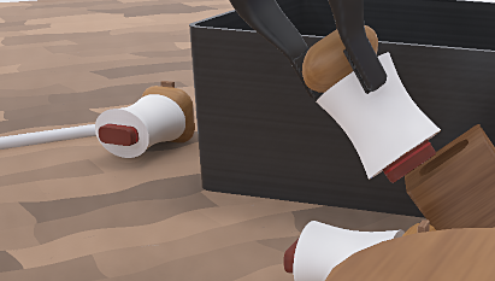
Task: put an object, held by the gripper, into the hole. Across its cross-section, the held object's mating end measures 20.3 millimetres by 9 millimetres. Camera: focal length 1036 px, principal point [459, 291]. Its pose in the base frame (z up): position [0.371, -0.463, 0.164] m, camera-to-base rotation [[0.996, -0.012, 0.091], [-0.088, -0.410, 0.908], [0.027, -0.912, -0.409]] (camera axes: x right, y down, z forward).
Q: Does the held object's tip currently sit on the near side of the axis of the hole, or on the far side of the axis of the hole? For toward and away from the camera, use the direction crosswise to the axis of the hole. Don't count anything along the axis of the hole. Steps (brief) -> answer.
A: Tip at [414, 168], hole at [443, 157]
Gap along the axis ≈ 7.5 mm
Pushed straight in, it lands at [425, 184]
Its miss has a component of 11.3 px to the near side
Scale that way ≈ 0.75 px/mm
Offset = 11.3 / 0.75 = 15.1 mm
Final answer: Near side
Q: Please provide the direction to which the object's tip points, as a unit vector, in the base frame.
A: [0.56, -0.30, -0.78]
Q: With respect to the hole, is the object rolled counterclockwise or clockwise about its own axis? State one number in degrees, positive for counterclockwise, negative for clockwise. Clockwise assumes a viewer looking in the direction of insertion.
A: 13
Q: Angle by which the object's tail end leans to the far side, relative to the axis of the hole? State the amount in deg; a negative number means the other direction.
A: 17
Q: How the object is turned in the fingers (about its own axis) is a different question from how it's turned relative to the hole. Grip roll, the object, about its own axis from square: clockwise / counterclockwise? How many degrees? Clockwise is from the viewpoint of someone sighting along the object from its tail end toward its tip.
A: Clockwise, 28°
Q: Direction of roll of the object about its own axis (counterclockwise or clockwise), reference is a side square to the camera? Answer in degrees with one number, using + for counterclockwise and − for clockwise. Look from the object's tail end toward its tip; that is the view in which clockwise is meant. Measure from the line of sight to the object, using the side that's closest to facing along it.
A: 5
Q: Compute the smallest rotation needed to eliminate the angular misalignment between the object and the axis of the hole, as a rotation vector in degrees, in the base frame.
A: [14, 0, 10]
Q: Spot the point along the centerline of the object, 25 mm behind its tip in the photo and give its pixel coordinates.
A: [376, 112]
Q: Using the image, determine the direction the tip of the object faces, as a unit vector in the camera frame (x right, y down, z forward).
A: [0.56, 0.82, 0.10]
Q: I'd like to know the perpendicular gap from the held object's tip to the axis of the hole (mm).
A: 18.9 mm
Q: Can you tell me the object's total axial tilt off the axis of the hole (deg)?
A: 17°
